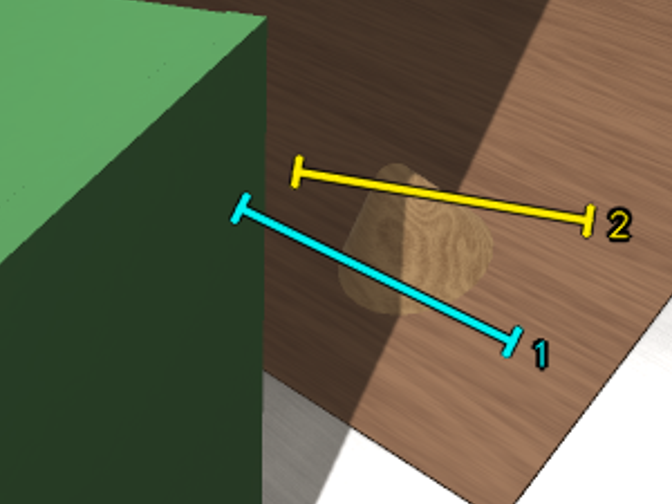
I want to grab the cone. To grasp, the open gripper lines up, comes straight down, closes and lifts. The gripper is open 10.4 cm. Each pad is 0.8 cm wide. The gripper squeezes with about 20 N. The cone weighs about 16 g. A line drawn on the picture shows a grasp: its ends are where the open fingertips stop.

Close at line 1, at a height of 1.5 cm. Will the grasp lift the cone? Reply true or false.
false
